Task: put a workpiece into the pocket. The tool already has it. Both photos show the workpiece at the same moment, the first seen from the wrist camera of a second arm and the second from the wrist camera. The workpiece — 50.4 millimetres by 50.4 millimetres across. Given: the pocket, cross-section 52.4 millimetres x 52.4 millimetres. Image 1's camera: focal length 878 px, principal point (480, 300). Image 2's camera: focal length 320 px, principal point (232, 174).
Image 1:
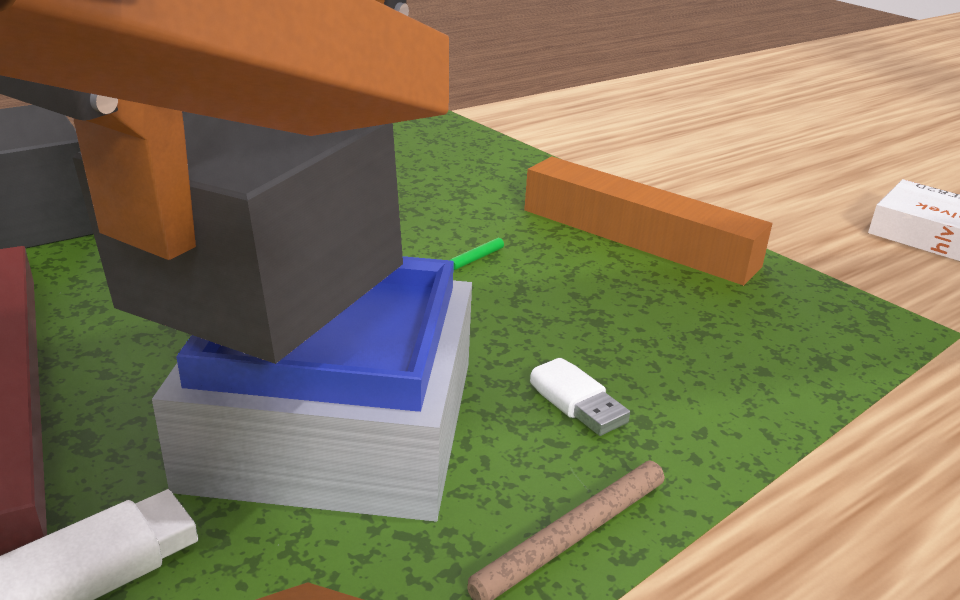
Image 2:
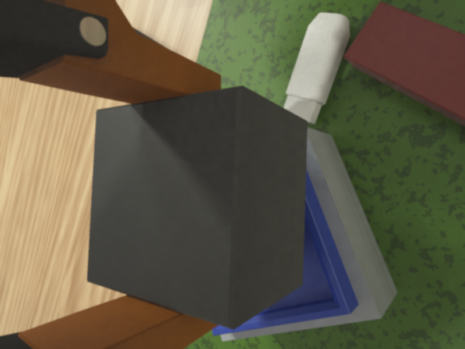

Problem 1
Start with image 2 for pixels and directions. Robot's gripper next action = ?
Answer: Swing the workpiece's rear end 3° away from the camera, pivoting on its leading end. Roll it 23° counterclockwise, as seen from its rear end. Move the workpiece 17.9 mm down in the image and 9.0 mm away from the camera. Then guide it straight in.
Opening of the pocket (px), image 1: (328, 302)
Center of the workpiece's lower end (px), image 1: (264, 288)
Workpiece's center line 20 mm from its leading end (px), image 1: (252, 216)
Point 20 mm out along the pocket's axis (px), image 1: (325, 237)
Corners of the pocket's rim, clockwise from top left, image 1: (265, 250), (437, 265), (406, 366), (199, 346)
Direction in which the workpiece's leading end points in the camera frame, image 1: [0.02, 0.86, 0.52]
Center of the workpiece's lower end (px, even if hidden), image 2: (237, 198)
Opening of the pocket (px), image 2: (246, 246)
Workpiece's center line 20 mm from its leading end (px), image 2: (202, 198)
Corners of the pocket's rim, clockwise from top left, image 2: (184, 205), (279, 157), (332, 302), (217, 324)
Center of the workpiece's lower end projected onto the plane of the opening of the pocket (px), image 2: (256, 196)
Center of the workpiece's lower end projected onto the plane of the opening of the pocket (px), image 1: (268, 330)

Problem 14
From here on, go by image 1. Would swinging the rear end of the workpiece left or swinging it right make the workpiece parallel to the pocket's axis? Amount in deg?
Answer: 4° right

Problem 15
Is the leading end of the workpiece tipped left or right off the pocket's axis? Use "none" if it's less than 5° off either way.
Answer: none
